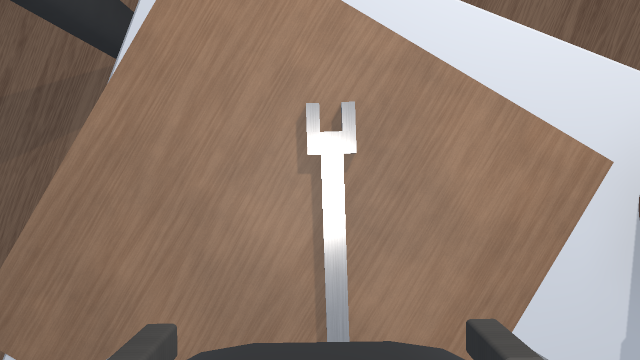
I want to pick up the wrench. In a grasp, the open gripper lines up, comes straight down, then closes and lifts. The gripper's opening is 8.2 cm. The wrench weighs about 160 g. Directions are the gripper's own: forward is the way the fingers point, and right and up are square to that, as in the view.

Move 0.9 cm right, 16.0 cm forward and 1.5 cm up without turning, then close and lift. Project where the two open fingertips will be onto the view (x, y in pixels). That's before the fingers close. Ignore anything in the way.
[268, 224] and [399, 222]

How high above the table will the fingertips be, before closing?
0.5 cm

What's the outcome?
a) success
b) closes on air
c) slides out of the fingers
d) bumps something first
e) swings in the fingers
a
